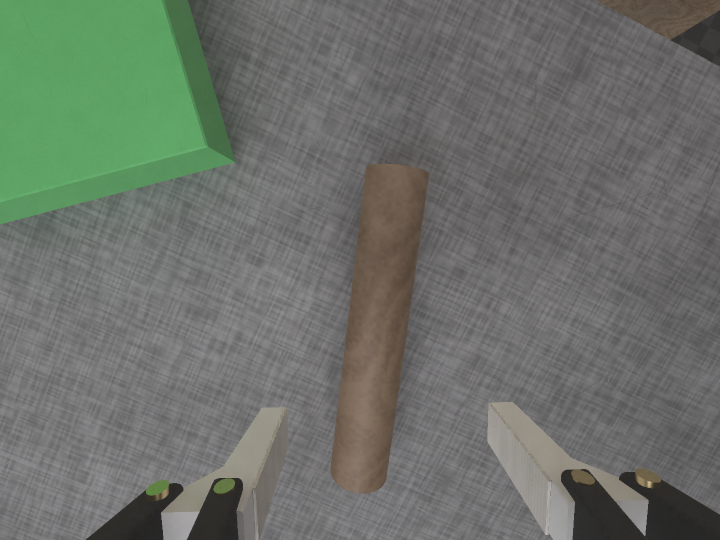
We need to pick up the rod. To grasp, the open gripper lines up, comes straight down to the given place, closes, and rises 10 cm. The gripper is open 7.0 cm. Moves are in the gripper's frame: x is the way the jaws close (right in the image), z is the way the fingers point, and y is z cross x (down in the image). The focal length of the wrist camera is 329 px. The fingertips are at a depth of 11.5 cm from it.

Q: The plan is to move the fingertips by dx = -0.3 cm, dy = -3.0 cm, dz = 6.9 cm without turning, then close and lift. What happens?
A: It's held firmly, and lifts cleanly.

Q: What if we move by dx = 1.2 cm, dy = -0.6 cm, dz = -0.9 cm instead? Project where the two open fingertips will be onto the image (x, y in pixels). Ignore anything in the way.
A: (320, 425) and (536, 420)

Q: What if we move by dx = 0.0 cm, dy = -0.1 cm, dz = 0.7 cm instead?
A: (291, 413) and (480, 409)
